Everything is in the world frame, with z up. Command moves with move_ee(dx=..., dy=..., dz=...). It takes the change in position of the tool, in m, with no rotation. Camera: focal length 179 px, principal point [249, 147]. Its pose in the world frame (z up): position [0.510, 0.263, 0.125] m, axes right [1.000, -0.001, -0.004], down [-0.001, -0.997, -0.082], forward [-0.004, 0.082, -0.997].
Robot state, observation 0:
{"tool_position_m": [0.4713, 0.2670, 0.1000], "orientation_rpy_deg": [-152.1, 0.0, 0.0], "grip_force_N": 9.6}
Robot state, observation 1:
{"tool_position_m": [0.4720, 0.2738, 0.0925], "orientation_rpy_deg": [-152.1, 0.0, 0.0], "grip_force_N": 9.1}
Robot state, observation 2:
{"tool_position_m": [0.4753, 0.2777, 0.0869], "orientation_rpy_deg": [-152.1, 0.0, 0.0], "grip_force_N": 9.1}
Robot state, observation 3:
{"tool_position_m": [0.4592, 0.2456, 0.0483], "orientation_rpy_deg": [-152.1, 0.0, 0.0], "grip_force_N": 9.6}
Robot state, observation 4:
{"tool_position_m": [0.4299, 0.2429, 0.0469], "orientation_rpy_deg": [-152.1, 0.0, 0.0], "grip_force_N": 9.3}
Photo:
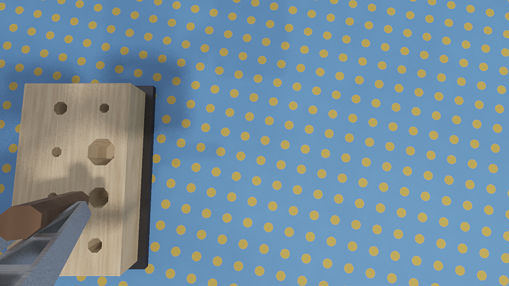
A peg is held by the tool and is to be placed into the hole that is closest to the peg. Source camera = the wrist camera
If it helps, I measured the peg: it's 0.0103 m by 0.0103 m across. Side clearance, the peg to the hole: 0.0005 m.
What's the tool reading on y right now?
0.2429
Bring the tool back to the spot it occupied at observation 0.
move_ee(dx=0.0414, dy=0.0241, dz=0.0531)
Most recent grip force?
9.3 N
